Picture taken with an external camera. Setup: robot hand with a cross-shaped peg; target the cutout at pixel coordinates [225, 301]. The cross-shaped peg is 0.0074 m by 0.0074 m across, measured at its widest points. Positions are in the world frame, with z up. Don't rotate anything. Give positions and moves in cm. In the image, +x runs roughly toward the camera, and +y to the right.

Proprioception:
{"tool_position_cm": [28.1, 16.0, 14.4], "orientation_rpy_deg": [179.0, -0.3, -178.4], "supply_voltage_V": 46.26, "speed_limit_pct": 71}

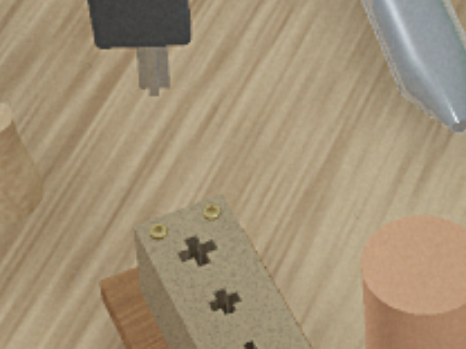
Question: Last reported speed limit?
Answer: 71%
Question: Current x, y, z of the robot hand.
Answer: [28.1, 16.0, 14.4]
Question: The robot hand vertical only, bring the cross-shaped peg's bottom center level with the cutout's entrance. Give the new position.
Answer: [28.1, 16.0, 6.5]
